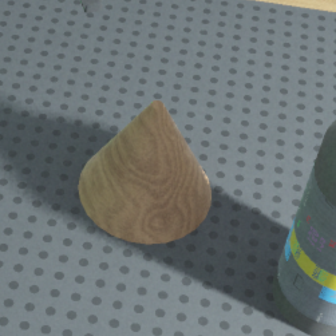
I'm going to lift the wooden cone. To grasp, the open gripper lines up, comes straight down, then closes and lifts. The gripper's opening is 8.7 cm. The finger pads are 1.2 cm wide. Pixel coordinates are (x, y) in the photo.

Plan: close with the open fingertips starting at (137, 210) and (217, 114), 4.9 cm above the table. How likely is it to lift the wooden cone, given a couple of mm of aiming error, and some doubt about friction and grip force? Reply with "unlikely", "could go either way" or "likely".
unlikely
